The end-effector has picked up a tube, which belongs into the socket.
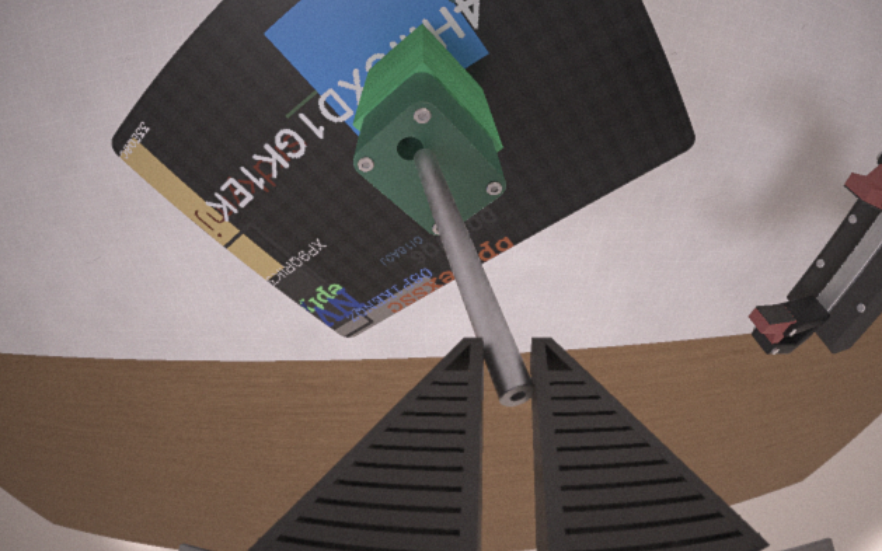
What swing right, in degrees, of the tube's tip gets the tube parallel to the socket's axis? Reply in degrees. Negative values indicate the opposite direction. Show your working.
Tip at (424,158)
50 mm back along its center line: (457,242)
If it were straight, that would be at (428,245)
The difference has a component of 28.9 px right
At about 3.61 px/mm, that's 28.9 / 3.61 = 8.0 mm
Its rear end leans asin(8.0 / 50) = 9° that way, so its tip points left
=> +9
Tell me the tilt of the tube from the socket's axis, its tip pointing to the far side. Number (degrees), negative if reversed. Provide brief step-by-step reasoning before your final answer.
Tip at (424,158)
50 mm back along its center line: (457,242)
If it were straight, that would be at (428,245)
The difference has a component of 0.1 px to the far side
At about 2.82 px/mm, that's 0.1 / 2.82 = 0.0 mm
Its rear end leans asin(0.0 / 50) = 0° that way
=> 0
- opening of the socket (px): (409,148)
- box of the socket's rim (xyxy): [396, 136, 423, 160]
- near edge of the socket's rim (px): (409,136)
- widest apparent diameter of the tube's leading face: 22 px
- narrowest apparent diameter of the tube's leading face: 19 px
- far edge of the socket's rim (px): (410,160)
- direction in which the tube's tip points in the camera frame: [-0.30, -0.68, 0.67]
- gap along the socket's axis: 6.1 mm
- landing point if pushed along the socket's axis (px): (424,150)
